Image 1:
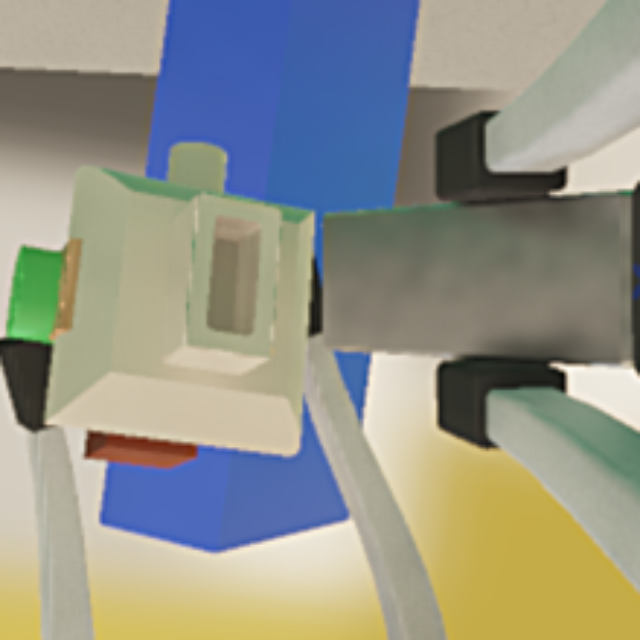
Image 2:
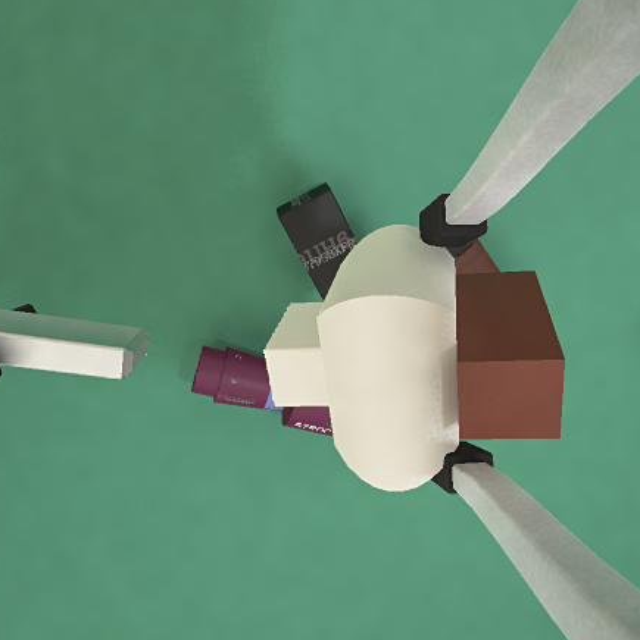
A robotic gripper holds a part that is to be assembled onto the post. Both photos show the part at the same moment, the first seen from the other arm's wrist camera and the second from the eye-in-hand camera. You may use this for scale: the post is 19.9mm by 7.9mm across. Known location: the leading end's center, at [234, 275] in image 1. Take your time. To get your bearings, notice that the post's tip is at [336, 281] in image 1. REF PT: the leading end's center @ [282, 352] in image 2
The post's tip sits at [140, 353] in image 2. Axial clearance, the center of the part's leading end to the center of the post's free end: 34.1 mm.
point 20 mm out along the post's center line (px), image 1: [258, 281]
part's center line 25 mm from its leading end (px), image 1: [191, 308]
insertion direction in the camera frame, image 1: [0.59, 0.00, -0.80]
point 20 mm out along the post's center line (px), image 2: [223, 364]
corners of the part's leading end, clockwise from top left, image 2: [290, 302], [299, 354], [274, 408], [263, 349]
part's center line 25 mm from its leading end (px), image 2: [381, 349]
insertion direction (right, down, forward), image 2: [-0.98, -0.13, -0.15]
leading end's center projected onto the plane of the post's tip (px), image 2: [143, 333]
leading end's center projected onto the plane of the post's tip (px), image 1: [362, 273]
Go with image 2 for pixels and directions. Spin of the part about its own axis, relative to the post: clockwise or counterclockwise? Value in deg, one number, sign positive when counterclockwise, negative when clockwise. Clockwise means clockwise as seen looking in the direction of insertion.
+12
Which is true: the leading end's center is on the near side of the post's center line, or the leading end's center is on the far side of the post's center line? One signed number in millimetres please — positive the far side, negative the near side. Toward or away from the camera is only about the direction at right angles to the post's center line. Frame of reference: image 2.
-0.3
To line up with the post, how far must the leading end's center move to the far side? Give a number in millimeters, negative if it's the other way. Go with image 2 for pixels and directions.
+0.3
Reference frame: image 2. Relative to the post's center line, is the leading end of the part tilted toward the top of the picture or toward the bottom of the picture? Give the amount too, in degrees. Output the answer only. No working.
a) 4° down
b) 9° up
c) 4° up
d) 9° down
d
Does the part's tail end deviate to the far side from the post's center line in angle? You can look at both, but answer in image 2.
no
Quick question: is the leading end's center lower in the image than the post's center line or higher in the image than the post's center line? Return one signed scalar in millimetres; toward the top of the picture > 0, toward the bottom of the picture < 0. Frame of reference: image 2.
+5.0
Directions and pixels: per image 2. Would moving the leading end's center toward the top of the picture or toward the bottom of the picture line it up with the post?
down
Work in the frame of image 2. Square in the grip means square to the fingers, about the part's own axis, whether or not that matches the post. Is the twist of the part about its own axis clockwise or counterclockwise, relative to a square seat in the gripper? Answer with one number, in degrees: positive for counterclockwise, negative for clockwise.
+27
